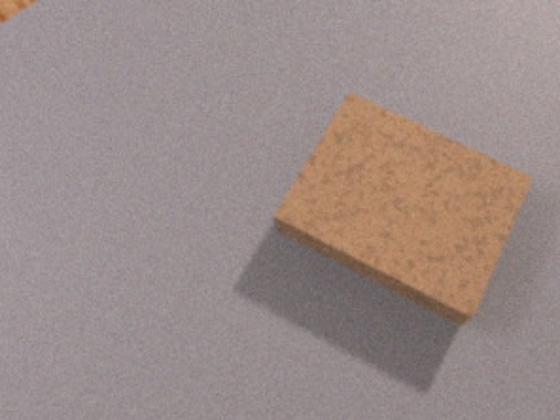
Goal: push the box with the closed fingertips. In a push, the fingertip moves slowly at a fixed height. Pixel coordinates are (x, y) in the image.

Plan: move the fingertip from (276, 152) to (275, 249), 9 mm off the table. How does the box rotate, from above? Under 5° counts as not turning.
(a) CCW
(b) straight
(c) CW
a

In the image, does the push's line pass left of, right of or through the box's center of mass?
Left of it

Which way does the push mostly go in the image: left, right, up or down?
down
